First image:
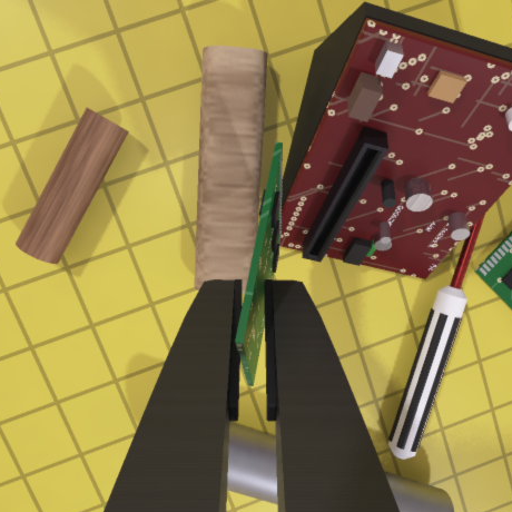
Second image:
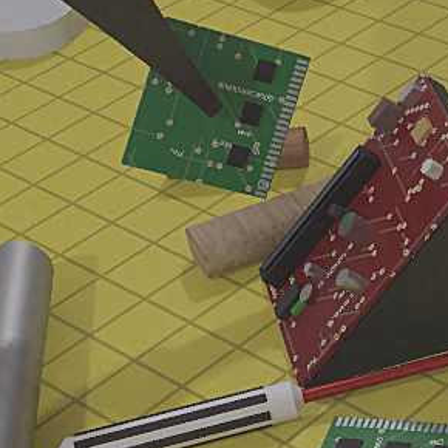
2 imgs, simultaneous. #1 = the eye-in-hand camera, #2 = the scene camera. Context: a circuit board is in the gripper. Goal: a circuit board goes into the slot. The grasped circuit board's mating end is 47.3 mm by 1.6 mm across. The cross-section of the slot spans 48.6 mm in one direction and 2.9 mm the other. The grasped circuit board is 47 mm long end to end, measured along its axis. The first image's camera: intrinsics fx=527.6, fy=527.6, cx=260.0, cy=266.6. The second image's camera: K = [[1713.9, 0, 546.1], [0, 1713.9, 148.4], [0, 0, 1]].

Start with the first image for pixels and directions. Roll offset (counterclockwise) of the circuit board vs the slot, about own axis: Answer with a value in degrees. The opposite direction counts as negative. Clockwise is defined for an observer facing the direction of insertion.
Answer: 15

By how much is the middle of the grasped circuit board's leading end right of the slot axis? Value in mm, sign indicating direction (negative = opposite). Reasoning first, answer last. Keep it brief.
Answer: Leading end at [279, 195], slot at [339, 210]
Gap along the axis ≈ 13.0 mm
Pushed straight in, it lands at [281, 162]
Its miss has a component of 59.3 px left
Scale that way ≈ 3.42 px/mm
Offset = 59.3 / 3.42 = 17.3 mm
Final answer: -17.3

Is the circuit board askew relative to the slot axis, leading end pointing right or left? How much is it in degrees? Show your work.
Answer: Leading end at [279, 195]
30 mm back along its center line: [258, 300]
If it were straight, that would be at [272, 287]
The difference has a component of 16.0 px left
At about 4.19 px/mm, that's 16.0 / 4.19 = 3.8 mm
Its back end leans asin(3.8 / 30) = 7° that way, so its leading end points right
Final answer: 7° right

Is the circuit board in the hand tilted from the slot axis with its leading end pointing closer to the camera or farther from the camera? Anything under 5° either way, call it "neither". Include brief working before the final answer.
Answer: Leading end at [279, 195]
30 mm back along its center line: [258, 300]
If it were straight, that would be at [272, 287]
The difference has a component of 18.1 px farther from the camera
At about 2.4 px/mm, that's 18.1 / 2.4 = 7.5 mm
Its back end leans asin(7.5 / 30) = 14° that way, so its leading end points closer to the camera
Final answer: Closer

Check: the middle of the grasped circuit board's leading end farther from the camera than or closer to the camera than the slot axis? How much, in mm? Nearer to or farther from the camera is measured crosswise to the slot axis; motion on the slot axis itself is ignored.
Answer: 19.3 mm closer

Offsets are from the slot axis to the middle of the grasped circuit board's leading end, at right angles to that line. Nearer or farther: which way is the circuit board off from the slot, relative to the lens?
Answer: Nearer
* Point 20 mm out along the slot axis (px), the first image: [341, 261]
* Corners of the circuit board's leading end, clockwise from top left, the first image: [275, 142], [282, 143], [281, 233], [276, 233]
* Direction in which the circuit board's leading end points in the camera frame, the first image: [0.18, -0.91, 0.37]
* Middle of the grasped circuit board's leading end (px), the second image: [287, 128]
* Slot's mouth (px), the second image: [310, 212]
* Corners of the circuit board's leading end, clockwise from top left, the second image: [309, 58], [310, 59], [266, 198], [265, 196]
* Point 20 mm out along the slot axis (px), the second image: [258, 184]
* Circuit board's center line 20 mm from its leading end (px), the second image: [227, 112]
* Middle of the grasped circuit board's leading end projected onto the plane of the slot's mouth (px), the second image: [320, 146]

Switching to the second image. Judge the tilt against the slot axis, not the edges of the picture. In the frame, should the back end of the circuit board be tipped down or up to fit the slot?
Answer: up

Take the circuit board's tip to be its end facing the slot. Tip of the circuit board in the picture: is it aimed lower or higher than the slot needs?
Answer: higher
